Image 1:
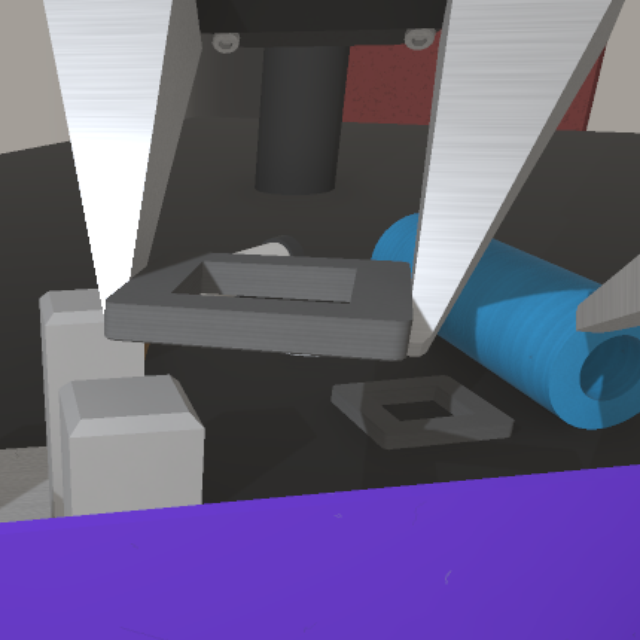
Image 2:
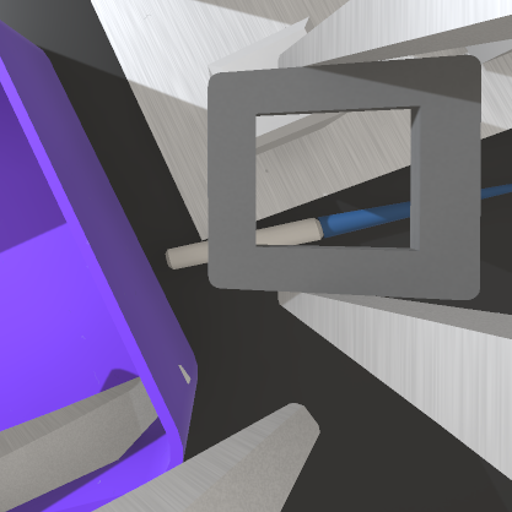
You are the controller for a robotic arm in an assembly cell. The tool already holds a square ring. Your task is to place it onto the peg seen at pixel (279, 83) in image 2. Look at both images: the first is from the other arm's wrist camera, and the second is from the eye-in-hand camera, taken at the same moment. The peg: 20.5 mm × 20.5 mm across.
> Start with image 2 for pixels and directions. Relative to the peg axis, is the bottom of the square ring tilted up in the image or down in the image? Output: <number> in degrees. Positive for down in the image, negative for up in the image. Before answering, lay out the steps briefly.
Bottom at (328, 179)
10 mm back along its center line: (340, 179)
If it were straight, that would be at (337, 179)
The difference has a component of 0.3 px down in the image
At about 5.93 px/mm, that's 0.3 / 5.93 = 0.1 mm
Its top leans asin(0.1 / 10) = 1° that way, so its bottom points up in the image
So: -1

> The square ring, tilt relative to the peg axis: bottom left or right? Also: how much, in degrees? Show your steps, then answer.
Bottom at (328, 179)
10 mm back along its center line: (340, 179)
If it were straight, that would be at (337, 179)
The difference has a component of 3.6 px right
At about 7.06 px/mm, that's 3.6 / 7.06 = 0.5 mm
Its top leans asin(0.5 / 10) = 3° that way, so its bottom points left
So: 3° left

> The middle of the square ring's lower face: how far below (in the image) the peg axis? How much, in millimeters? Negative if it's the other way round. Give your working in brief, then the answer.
Bottom at (328, 179), peg at (279, 83)
Gap along the axis ≈ 12.0 mm
Pushed straight on, it lands at (320, 180)
Its miss has a component of 97.8 px down in the image
Scale that way ≈ 4.95 px/mm
Offset = 97.8 / 4.95 = 19.8 mm
So: +19.8

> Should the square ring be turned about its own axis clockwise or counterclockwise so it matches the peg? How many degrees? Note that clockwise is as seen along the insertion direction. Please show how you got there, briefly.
Across its bottom, its midline runs from (328, 289) to (328, 69)
Matched to the peg, that would run from (380, 282) to (279, 81)
So it's rolled about 23° clockwise
So: 23° counterclockwise
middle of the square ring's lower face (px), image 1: (265, 315)
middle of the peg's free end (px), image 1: (127, 395)
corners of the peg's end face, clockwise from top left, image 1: (71, 380), (169, 374), (189, 412), (80, 419)
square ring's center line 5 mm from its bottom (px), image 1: (268, 281)
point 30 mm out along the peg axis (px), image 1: (126, 195)
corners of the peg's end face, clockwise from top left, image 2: (220, 67), (304, 28), (342, 101), (255, 137)
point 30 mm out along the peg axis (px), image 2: (292, 56)
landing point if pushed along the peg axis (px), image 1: (259, 390)
